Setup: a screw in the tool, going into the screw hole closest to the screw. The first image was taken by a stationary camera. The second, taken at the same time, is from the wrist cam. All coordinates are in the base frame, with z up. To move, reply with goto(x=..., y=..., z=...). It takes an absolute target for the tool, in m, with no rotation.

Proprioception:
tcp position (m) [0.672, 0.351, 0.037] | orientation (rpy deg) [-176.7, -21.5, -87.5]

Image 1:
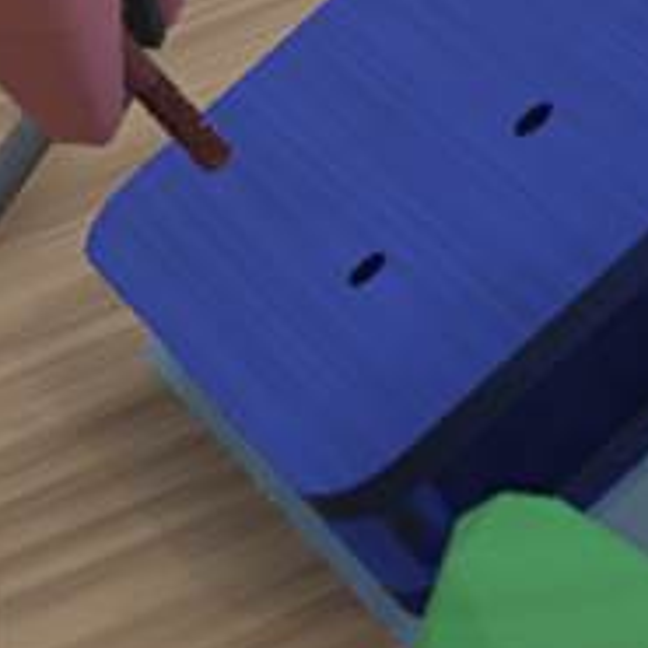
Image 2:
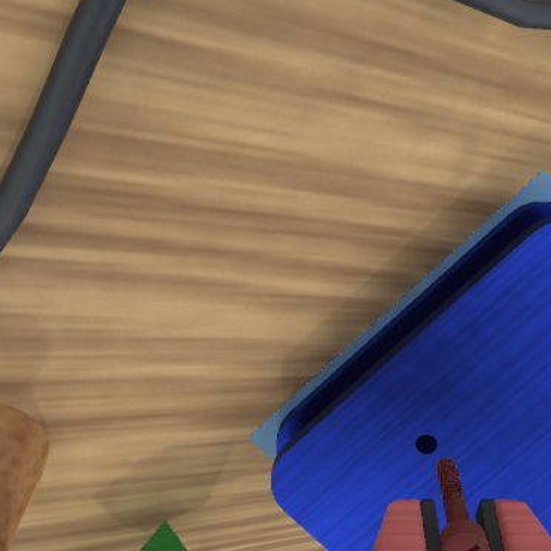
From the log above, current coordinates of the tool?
[0.672, 0.351, 0.037]
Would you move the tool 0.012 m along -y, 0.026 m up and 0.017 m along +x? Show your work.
Now at [0.672, 0.351, 0.037]
Move by [0.017, -0.012, 0.026]
x: 0.672 + 0.017 = 0.689
y: 0.351 - 0.012 = 0.339
z: 0.037 + 0.026 = 0.063
So: goto(x=0.689, y=0.339, z=0.063)
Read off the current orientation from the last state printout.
[-176.7, -21.5, -87.5]
